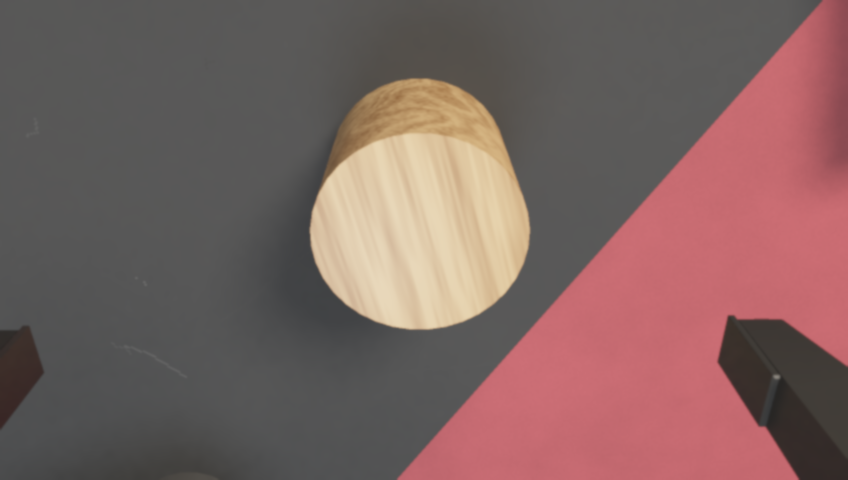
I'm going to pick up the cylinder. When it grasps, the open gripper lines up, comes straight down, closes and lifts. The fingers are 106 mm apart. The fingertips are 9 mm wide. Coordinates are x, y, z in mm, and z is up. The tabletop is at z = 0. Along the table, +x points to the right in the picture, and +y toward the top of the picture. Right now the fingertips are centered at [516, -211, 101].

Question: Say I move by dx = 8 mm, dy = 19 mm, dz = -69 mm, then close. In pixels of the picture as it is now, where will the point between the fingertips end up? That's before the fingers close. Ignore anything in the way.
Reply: [424, 101]

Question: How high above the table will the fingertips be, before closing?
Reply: 32 mm

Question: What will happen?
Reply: It slips out as the fingers close.

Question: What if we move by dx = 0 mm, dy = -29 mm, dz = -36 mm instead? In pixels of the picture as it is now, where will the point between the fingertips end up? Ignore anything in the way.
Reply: [391, 354]

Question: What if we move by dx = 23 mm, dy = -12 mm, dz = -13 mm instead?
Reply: [513, 356]

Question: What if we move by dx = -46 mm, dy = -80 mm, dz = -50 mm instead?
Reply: [229, 478]
